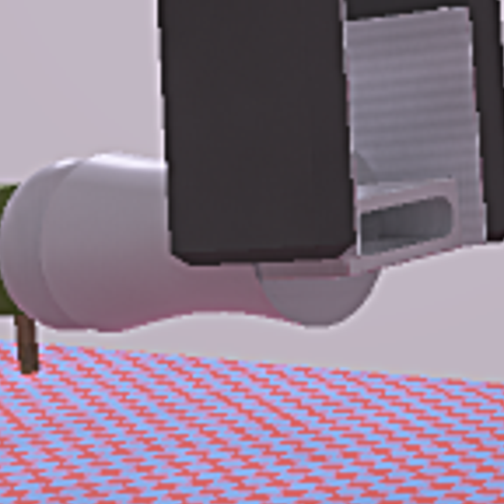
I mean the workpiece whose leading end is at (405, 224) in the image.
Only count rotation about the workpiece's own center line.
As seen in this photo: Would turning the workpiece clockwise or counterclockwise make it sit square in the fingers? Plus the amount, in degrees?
clockwise, 5°
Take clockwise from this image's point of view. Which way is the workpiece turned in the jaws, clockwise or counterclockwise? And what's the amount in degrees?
counterclockwise, 5°
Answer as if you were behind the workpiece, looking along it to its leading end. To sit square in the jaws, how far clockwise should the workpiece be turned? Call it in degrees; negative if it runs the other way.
-5
